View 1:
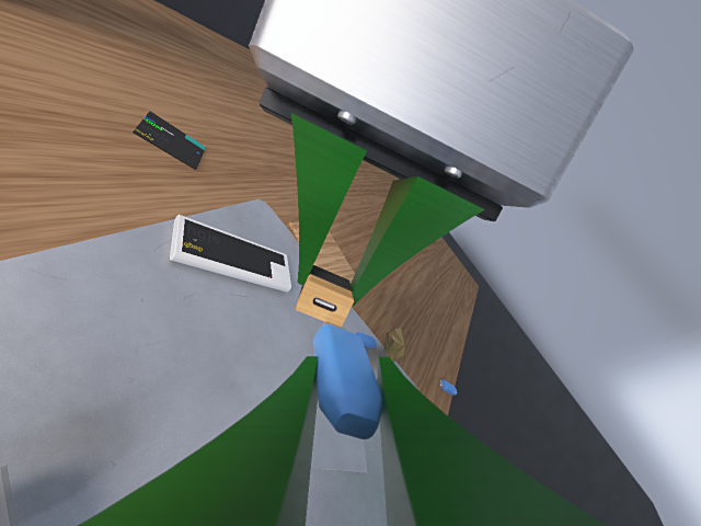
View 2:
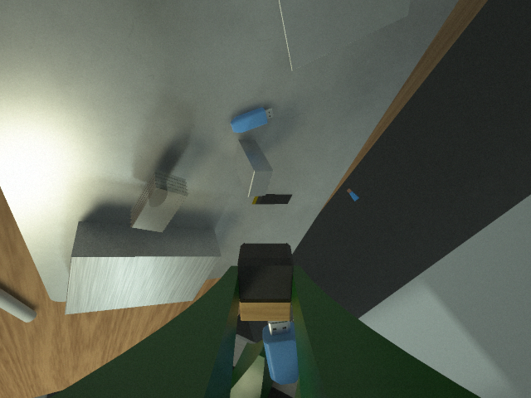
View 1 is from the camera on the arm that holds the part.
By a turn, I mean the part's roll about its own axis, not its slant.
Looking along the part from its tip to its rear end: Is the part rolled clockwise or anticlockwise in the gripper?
anticlockwise
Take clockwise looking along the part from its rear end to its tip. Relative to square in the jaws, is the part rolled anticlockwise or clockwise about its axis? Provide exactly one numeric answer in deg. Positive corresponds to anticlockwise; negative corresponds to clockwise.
-27
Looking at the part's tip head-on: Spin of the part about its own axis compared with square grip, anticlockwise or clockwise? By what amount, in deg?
anticlockwise, 27 degrees
